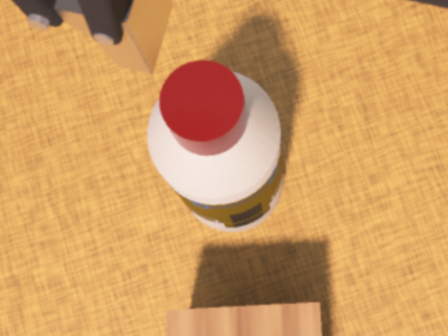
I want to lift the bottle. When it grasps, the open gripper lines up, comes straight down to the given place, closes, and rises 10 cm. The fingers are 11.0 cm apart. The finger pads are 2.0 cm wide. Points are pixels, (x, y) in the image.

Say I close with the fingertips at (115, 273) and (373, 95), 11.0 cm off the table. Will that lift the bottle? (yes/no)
no
